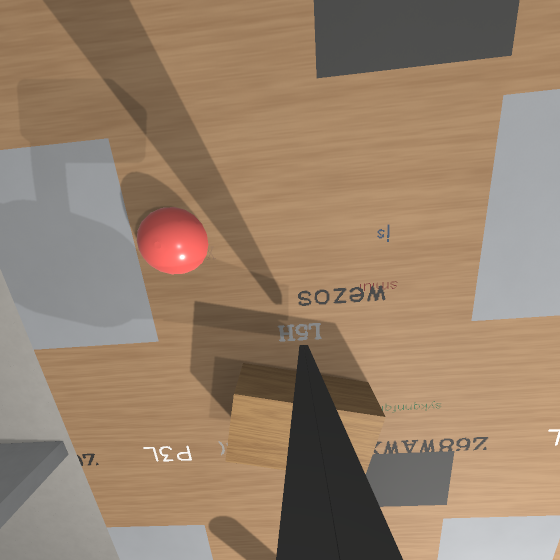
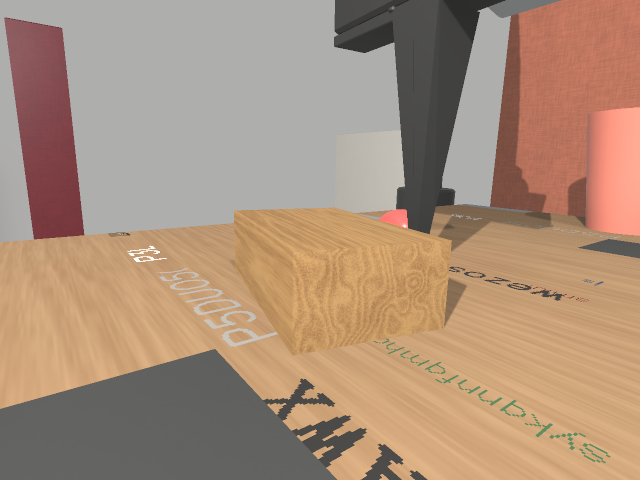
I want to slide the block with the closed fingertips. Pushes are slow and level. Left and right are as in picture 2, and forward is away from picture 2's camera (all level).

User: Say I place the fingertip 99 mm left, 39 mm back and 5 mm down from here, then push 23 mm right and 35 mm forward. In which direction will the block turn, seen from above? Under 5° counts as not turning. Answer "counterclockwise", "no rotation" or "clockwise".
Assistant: clockwise
